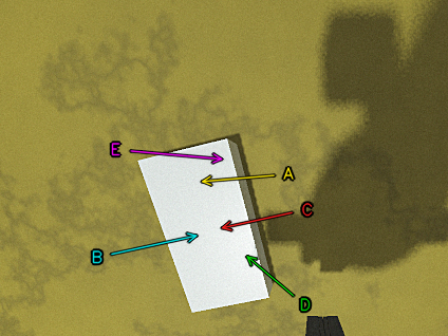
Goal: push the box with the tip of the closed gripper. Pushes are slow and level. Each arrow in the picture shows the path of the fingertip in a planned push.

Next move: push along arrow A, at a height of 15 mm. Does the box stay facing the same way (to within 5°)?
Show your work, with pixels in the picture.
The push goes from [274, 175] to [202, 181].
In the picture, it goes mostly left.
The center of mass is at [213, 230].
The push's line passes above the center of mass.
Pushing left, above the center of mass, turns it counterclockwise.
Answer: No
